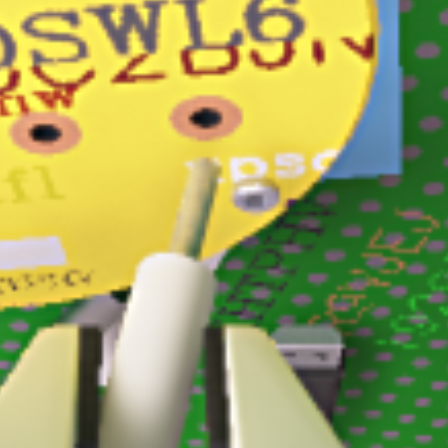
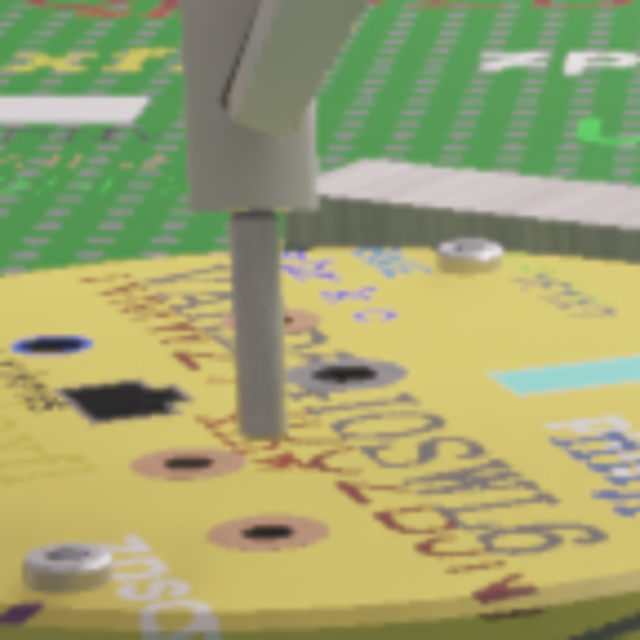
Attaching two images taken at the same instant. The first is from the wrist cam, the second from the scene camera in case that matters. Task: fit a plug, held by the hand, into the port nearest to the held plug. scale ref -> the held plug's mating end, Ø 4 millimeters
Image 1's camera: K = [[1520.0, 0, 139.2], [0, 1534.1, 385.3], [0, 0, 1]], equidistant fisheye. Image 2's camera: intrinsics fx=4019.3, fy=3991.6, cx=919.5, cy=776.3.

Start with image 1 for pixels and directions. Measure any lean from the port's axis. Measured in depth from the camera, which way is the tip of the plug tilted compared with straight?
Away from the camera
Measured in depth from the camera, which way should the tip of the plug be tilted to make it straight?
Toward the camera
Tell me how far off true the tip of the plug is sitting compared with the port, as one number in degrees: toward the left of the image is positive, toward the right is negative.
-13°
